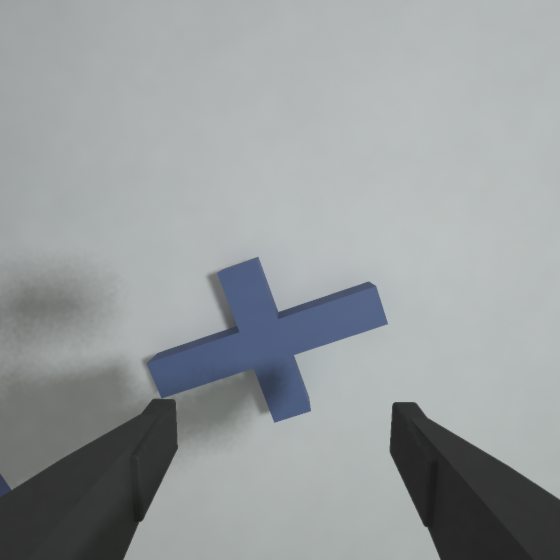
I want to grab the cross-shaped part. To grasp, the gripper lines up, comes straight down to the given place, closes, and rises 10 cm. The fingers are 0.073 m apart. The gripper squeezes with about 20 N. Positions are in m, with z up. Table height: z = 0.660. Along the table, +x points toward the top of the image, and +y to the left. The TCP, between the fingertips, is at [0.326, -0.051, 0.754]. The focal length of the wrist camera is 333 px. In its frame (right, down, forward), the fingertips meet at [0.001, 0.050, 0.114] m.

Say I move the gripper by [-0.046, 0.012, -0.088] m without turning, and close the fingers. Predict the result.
It's held firmly, and lifts cleanly.
